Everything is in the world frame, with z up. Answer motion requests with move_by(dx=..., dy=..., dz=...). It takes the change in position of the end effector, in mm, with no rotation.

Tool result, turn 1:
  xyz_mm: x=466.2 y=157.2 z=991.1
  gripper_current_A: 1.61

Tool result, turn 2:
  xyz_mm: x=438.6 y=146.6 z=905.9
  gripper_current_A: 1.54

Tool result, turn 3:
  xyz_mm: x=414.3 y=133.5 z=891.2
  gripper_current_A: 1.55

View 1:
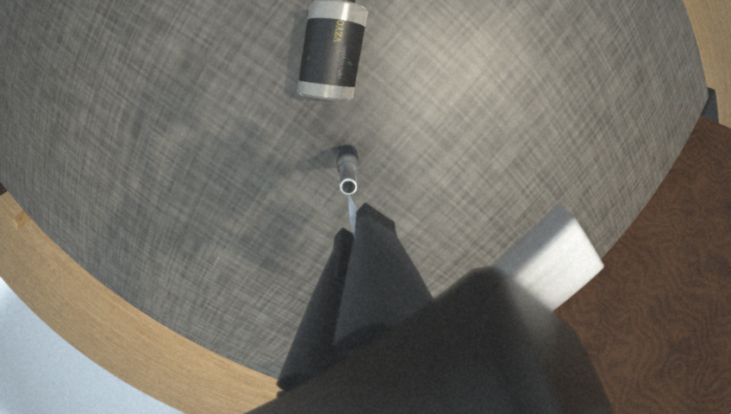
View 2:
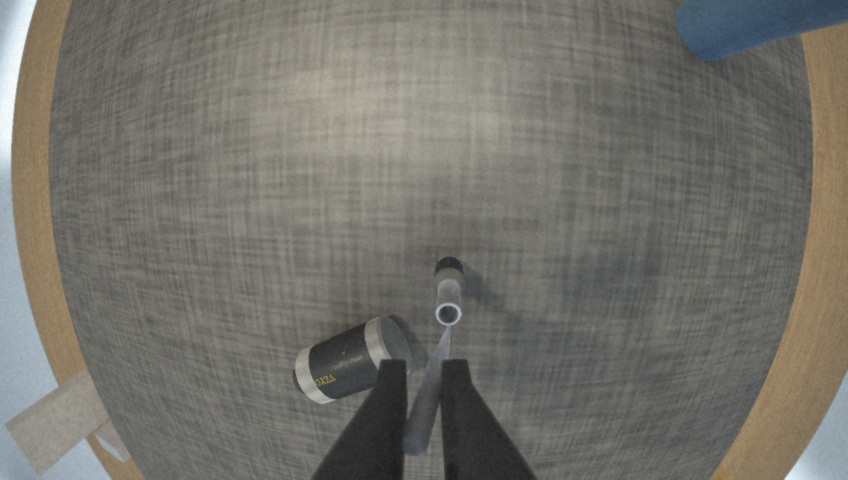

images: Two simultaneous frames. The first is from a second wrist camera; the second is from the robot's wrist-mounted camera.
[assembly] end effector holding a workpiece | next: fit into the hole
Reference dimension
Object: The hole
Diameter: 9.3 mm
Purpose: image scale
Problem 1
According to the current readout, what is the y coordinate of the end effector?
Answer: 133.5 mm
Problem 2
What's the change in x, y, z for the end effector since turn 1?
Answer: x=-51.9 y=-23.7 z=-99.9
